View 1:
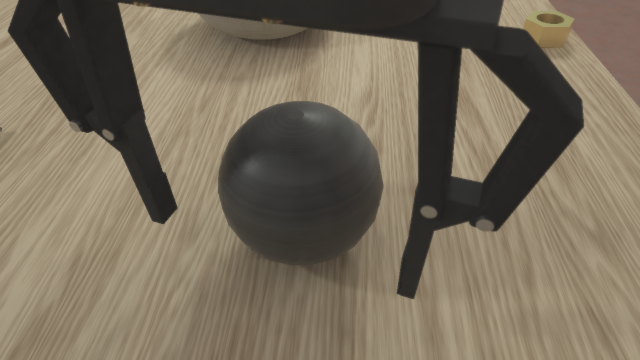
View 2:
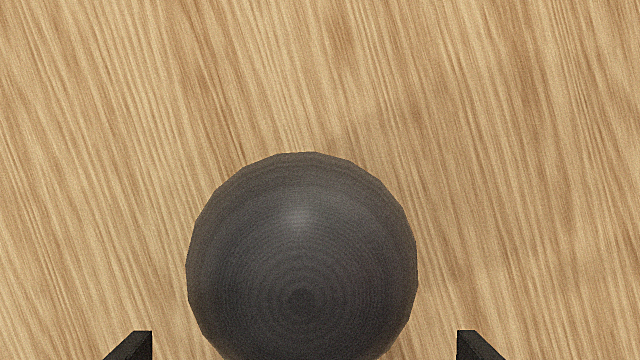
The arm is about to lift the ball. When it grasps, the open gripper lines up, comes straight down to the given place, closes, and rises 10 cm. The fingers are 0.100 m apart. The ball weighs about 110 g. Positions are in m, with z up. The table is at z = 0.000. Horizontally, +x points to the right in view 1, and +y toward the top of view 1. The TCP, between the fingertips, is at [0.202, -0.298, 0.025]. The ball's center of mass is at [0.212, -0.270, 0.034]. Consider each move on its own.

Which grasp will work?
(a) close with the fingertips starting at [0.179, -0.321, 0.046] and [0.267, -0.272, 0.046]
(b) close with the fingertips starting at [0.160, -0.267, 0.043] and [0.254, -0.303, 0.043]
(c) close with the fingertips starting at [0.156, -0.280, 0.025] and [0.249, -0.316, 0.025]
(b)
